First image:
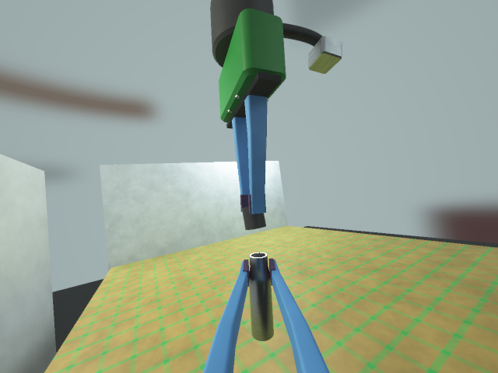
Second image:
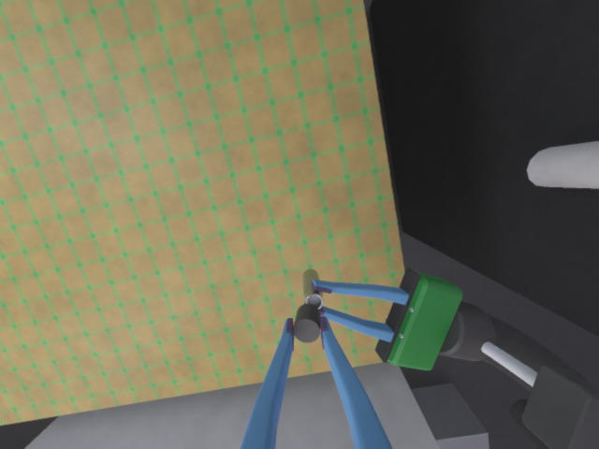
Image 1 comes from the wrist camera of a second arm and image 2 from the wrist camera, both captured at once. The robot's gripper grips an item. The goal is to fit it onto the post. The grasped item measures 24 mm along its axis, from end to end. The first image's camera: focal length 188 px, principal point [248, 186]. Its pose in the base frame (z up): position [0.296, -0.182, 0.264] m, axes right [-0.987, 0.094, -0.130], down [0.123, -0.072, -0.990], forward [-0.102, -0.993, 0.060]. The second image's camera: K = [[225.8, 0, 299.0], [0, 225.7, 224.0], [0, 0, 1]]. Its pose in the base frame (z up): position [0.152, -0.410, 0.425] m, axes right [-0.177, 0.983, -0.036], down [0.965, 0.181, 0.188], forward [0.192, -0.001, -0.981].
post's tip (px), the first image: [258, 255]
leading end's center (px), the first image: [255, 227]
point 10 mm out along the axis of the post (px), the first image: [257, 245]
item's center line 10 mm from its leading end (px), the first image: [254, 218]
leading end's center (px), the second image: [308, 314]
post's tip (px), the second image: [314, 302]
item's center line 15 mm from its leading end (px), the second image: [307, 324]
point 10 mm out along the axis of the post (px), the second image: [315, 307]
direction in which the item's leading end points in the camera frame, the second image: [0.12, -0.21, 0.97]
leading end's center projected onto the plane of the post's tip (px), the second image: [307, 301]
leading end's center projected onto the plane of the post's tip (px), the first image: [257, 252]

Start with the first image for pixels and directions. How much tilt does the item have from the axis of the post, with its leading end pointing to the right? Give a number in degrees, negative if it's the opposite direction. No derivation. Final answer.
7

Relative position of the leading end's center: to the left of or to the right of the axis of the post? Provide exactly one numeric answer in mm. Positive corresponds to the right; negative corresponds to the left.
-1

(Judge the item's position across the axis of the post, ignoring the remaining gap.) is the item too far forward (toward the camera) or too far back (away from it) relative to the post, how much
too far back, 7 mm

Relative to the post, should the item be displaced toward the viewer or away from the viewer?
Toward the viewer

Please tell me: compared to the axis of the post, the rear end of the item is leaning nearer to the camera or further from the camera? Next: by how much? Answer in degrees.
further, 5 deg

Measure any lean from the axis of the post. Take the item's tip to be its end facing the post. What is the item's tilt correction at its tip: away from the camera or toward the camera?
The tip needs 5° away from the camera.

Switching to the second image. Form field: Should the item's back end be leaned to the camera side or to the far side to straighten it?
The back end should be leaned 5° to the camera side.

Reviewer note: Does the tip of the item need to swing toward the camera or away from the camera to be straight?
The tip needs to swing 5° away from the camera.
